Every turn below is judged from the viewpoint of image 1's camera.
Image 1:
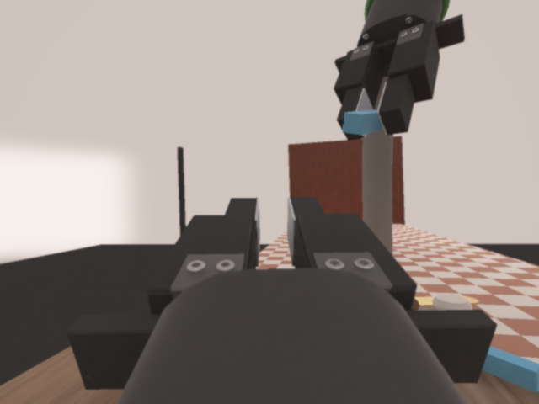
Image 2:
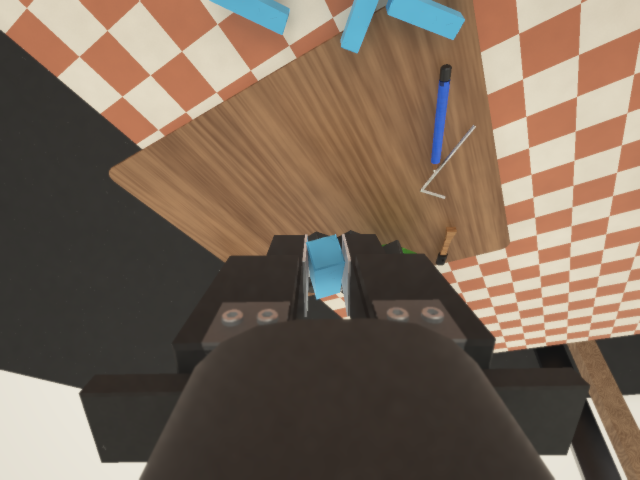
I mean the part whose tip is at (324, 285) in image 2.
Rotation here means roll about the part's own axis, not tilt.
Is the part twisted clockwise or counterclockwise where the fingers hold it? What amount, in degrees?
clockwise, 15.3 deg
